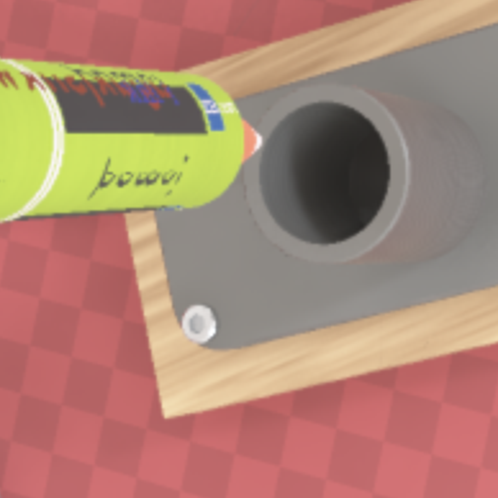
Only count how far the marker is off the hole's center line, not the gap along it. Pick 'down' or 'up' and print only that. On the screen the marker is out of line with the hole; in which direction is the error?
up
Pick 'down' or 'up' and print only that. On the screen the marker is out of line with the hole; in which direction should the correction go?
down
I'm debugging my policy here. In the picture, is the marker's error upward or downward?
Upward
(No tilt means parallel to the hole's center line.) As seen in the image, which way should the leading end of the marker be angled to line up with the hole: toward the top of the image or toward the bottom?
bottom
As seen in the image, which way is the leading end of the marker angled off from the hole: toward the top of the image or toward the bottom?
top
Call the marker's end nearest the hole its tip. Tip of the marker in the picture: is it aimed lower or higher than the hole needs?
higher
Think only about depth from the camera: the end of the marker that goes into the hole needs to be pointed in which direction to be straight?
Toward the camera
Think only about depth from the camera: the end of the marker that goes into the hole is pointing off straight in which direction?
Away from the camera
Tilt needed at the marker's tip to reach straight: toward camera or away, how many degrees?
Toward, 2°
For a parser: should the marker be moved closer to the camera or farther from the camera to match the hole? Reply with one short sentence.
It should be moved closer to the camera.
